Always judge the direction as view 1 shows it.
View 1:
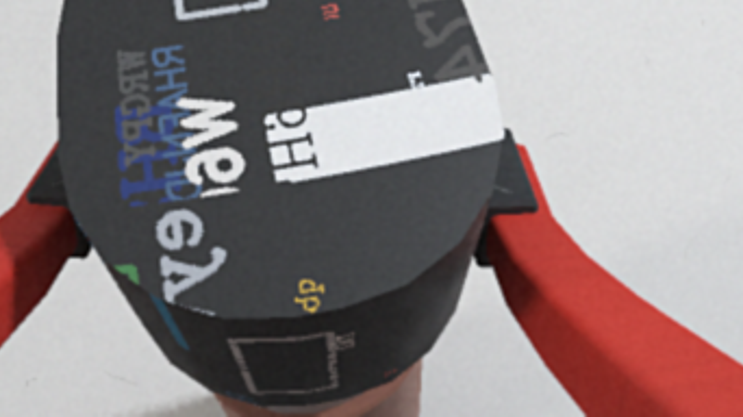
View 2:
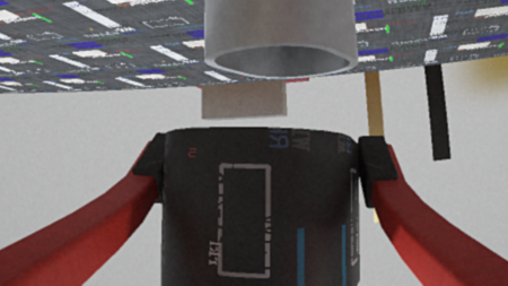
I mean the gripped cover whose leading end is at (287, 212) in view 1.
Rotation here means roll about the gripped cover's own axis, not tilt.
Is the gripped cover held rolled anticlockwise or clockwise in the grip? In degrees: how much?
Anticlockwise, 12°

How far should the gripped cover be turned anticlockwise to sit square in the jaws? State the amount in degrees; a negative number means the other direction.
-12
